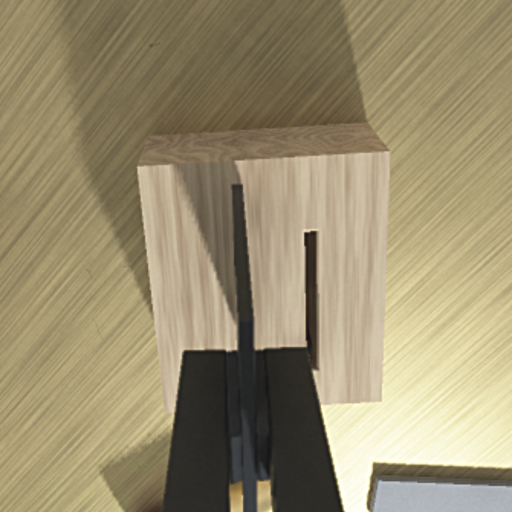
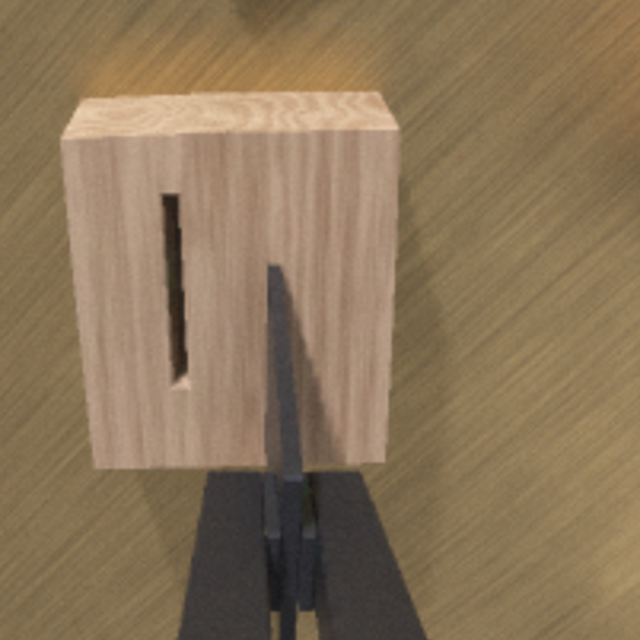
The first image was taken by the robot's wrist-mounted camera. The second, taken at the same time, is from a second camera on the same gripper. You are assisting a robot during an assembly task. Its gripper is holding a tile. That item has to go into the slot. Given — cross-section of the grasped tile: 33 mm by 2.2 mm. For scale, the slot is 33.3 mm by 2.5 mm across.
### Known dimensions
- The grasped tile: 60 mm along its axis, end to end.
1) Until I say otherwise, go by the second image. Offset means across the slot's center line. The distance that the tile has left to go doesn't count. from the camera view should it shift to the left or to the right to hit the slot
to the left

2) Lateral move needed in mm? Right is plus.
-16 mm

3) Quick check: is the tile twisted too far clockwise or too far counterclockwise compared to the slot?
clockwise

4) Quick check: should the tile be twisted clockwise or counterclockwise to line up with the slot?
counterclockwise

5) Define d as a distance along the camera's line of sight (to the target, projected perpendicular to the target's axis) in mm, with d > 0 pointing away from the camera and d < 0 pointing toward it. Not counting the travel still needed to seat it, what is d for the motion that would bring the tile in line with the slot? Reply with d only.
-11

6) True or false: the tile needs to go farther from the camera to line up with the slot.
False
